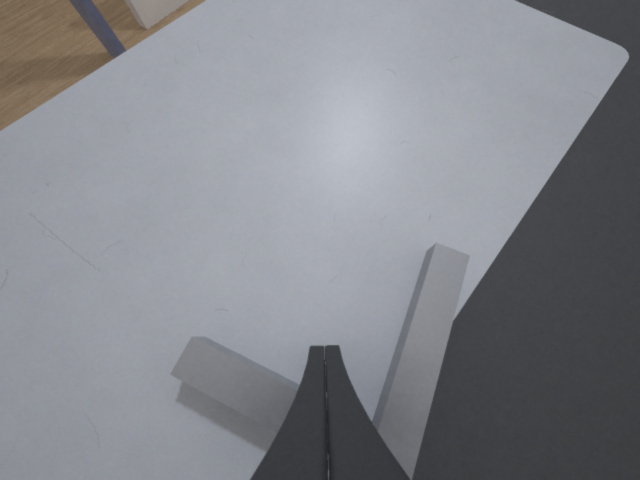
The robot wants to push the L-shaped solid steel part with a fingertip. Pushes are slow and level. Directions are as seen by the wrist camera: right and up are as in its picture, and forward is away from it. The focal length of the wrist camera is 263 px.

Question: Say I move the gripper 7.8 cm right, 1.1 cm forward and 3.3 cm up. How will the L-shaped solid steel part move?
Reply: It slides, and turns clockwise by about 20° (seen from above).
